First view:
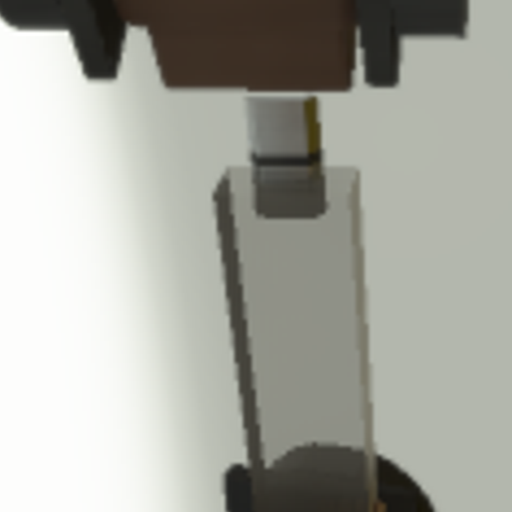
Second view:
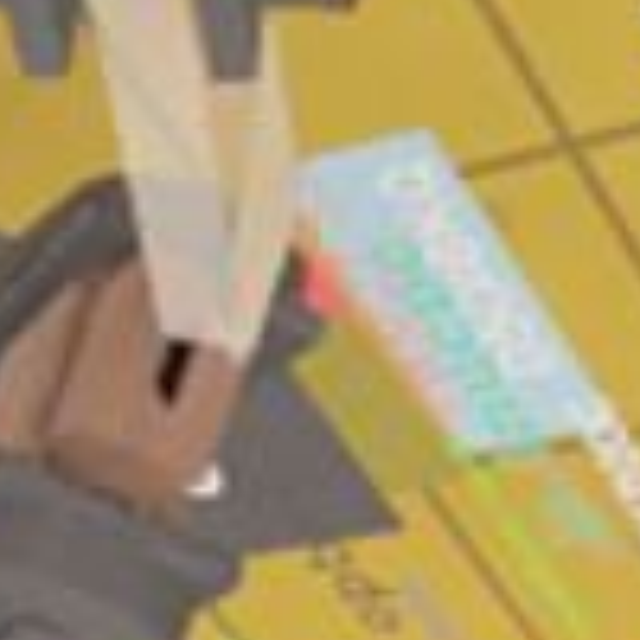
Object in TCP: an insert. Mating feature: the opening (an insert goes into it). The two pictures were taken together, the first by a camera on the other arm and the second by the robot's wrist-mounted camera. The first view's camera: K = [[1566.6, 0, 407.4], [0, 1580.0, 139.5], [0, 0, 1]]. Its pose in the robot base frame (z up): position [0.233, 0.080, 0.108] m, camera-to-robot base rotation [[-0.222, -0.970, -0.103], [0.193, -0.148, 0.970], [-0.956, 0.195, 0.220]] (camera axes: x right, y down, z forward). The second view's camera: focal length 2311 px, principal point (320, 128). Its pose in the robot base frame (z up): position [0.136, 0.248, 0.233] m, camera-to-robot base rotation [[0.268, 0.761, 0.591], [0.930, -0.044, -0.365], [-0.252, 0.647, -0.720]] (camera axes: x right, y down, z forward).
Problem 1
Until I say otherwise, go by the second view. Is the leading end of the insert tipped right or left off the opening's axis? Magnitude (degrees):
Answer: 29° right
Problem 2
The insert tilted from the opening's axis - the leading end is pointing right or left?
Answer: right
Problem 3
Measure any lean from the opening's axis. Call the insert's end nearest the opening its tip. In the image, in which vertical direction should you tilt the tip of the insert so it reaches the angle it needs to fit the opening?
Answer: Up
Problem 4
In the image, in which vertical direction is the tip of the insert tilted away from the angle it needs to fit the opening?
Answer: Down
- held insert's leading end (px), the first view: (279, 98)
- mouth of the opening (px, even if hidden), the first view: (263, 41)
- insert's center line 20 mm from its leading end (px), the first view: (301, 332)
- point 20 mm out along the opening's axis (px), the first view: (293, 199)
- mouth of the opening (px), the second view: (177, 359)
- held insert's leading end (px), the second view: (245, 327)
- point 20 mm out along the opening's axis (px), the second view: (310, 254)
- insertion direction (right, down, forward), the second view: [-0.42, 0.37, 0.83]
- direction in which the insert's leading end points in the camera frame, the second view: [0.07, 0.59, 0.80]
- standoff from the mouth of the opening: 8.1 mm
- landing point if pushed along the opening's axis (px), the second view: (194, 367)
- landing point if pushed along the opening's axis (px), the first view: (266, 28)
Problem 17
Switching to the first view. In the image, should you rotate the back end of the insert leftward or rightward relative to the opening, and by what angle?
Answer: Rightward, 5°
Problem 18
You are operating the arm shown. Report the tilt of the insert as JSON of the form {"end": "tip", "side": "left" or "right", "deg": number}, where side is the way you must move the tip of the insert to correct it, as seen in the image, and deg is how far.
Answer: {"end": "tip", "side": "left", "deg": 5}
